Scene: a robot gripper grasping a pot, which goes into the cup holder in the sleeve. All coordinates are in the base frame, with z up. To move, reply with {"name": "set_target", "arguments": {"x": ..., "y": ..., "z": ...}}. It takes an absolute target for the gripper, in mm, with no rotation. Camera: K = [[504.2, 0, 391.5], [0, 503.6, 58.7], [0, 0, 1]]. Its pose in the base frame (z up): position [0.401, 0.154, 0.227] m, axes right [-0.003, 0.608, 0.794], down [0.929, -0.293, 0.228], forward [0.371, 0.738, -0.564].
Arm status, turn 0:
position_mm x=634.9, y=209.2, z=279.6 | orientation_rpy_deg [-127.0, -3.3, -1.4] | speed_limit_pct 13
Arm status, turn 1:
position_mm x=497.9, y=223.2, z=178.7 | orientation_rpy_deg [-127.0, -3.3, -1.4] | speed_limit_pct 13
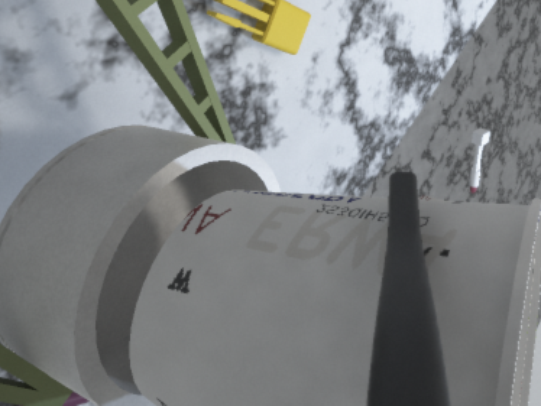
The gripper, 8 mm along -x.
{"name": "set_target", "arguments": {"x": 489.9, "y": 223.2, "z": 178.7}}
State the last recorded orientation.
[-127.0, -3.3, -1.4]
